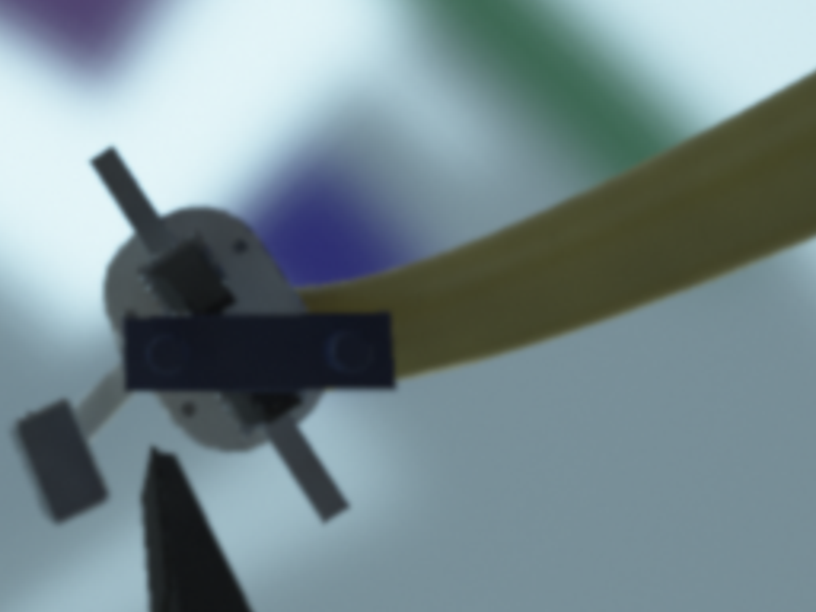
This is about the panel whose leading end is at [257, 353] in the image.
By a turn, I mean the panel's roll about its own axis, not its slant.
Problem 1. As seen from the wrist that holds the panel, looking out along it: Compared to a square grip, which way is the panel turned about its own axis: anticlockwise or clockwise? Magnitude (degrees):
anticlockwise, 31°

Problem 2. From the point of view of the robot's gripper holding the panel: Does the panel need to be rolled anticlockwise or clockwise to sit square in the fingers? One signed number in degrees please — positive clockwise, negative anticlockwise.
+31

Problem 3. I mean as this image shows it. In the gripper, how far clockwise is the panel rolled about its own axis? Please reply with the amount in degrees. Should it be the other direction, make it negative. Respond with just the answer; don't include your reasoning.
+31

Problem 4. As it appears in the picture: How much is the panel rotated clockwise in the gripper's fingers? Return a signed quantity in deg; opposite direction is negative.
+31
